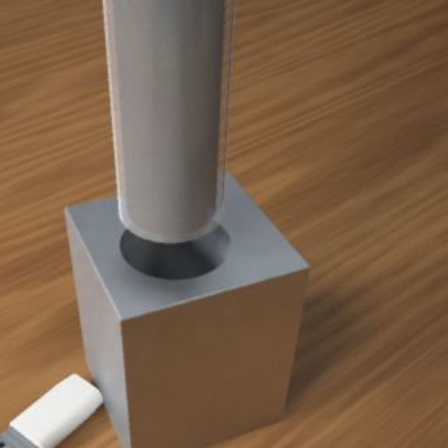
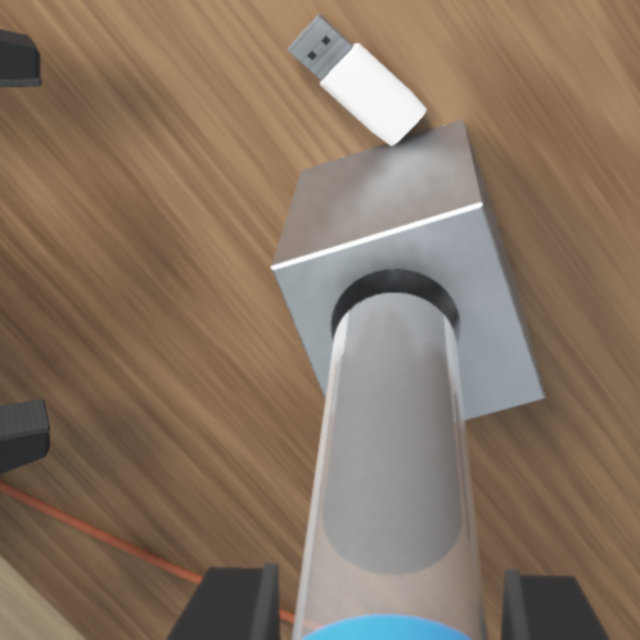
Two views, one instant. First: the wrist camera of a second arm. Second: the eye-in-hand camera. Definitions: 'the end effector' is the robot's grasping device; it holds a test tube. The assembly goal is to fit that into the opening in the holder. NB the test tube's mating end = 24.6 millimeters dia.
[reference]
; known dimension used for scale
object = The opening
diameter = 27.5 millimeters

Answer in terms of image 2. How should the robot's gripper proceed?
It's lined up and straight, so slide it straight in.
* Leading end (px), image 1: (171, 214)
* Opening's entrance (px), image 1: (175, 243)
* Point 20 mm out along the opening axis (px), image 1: (175, 172)
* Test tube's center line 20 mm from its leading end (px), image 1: (170, 137)
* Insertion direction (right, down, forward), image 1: [0.00, 0.71, 0.70]
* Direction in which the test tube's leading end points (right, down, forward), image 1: [0.00, 0.71, 0.70]
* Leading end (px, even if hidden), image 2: (395, 345)
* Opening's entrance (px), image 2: (395, 327)
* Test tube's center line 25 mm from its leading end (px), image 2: (393, 418)
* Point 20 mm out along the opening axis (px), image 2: (394, 379)
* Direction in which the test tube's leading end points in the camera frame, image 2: [0.02, -0.30, 0.95]
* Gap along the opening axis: 8.8 mm
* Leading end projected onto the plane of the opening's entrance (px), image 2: (395, 324)
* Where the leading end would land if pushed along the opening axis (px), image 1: (171, 243)
